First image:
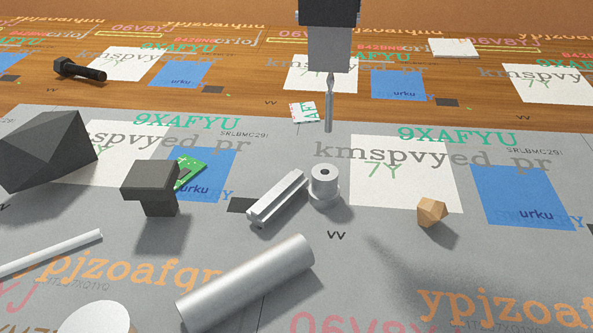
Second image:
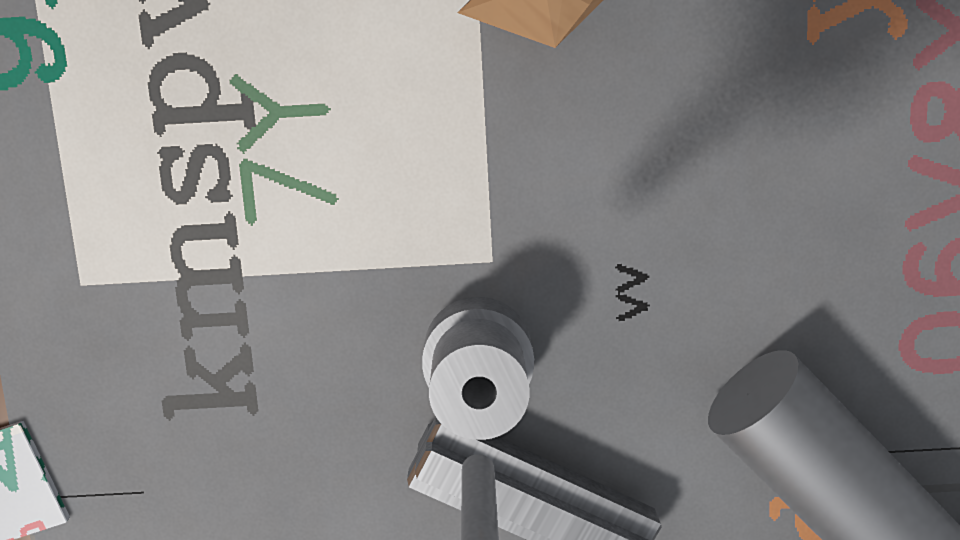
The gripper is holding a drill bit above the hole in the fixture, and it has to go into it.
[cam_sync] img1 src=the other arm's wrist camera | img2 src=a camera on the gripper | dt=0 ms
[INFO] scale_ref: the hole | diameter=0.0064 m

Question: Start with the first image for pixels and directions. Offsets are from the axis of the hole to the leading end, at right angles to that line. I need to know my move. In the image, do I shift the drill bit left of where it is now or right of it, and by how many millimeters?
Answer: Left of it, 1 mm
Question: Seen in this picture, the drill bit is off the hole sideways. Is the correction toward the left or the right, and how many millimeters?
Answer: Toward the left, 1 mm
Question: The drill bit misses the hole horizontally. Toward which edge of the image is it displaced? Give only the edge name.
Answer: right
